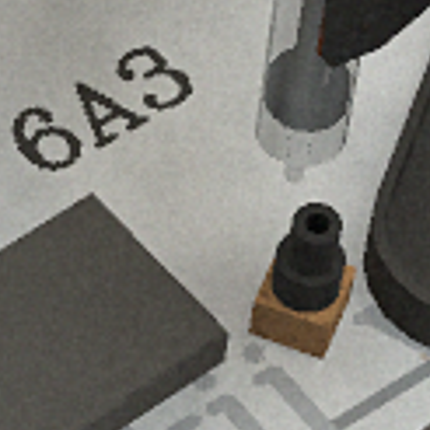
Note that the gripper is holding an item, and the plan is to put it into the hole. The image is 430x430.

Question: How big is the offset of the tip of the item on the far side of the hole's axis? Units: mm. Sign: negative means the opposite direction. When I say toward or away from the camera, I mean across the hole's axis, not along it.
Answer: -10
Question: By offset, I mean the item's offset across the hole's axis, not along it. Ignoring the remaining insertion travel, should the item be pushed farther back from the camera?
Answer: Yes.
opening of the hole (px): (317, 223)
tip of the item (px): (293, 177)
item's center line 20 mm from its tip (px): (304, 106)
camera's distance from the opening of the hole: 66.9 cm
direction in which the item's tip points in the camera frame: [-0.03, 0.58, 0.81]
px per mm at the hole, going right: 5.2
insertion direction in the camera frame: [-0.04, 0.55, 0.83]
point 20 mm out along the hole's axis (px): (329, 160)
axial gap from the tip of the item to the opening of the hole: 26 mm
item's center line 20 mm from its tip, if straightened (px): (306, 110)
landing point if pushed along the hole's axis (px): (279, 257)
